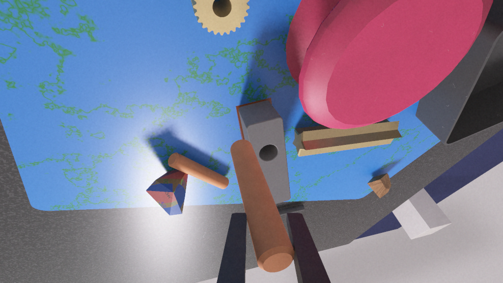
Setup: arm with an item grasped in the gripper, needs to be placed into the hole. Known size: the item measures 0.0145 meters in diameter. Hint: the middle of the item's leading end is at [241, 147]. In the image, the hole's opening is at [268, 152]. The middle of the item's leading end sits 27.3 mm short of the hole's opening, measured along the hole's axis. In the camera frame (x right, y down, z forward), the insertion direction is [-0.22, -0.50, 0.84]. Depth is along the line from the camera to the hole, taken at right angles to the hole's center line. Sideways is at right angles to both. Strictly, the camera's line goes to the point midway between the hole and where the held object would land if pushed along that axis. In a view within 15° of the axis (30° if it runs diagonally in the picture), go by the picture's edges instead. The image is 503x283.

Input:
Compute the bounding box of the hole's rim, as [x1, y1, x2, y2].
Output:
[259, 144, 277, 160]

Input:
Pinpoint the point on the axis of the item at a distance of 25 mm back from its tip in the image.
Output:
[248, 171]

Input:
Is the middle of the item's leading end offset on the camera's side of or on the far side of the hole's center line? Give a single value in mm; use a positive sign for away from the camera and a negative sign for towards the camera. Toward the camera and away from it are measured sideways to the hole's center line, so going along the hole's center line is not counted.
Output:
-33.9

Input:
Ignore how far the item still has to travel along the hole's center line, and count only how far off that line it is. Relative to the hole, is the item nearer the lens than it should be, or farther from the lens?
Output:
Nearer

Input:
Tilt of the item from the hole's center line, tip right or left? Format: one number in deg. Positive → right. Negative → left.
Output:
1

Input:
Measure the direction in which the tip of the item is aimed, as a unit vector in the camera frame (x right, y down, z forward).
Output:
[-0.20, -0.50, 0.84]

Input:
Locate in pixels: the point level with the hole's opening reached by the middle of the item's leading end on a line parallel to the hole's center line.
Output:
[234, 128]

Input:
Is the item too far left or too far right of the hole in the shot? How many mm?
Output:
Left, 17.0 mm

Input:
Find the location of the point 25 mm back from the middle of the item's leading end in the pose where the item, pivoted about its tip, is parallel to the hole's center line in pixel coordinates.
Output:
[249, 171]
